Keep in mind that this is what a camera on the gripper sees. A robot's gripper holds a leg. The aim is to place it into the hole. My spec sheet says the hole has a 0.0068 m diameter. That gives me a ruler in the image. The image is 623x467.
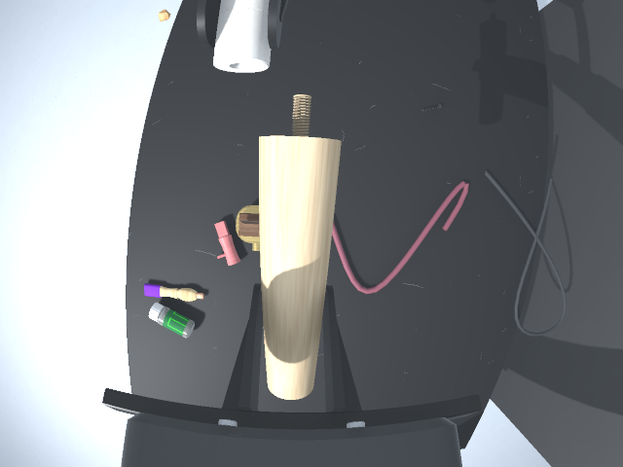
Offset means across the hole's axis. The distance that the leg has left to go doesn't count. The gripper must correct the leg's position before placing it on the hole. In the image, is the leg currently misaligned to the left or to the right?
To the right
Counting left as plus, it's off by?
-19.2 mm
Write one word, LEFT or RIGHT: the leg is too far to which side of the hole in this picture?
RIGHT
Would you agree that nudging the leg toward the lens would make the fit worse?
No
